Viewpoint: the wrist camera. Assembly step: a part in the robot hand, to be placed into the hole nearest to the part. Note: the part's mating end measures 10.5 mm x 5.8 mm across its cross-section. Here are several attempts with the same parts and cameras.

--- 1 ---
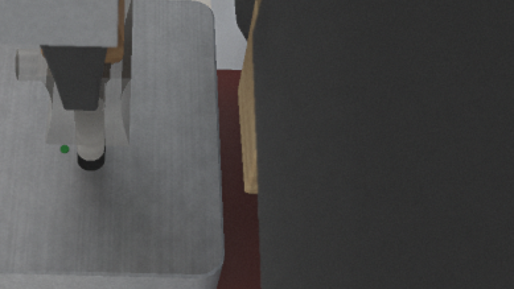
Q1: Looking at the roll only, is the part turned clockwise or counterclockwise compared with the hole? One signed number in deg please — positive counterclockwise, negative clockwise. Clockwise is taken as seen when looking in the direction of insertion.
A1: 0

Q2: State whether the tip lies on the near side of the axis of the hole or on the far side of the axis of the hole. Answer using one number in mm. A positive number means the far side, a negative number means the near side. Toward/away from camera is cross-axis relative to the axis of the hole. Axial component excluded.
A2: -0.1

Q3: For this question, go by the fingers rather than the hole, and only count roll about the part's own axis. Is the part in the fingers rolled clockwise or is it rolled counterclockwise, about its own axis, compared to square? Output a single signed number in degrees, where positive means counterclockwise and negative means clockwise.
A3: 0

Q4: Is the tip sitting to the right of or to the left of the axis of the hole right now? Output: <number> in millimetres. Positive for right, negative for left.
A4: 0.0

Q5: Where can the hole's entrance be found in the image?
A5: x=91, y=150

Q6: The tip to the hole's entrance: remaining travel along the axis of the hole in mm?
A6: 3.4 mm

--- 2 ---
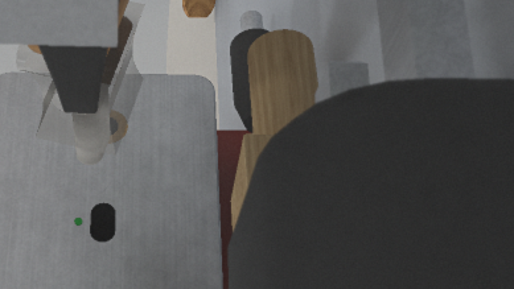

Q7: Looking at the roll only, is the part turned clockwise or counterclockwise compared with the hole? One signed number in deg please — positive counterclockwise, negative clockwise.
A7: -15

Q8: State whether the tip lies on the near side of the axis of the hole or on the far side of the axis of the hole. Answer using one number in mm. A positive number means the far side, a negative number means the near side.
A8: +4.2

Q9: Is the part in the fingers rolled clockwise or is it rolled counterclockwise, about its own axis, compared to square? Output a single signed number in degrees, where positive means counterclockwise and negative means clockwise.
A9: -15

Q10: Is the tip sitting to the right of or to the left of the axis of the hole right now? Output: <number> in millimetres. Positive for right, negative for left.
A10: -1.0

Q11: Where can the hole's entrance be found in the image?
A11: x=102, y=222

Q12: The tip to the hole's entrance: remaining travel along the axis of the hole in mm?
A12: 25.4 mm
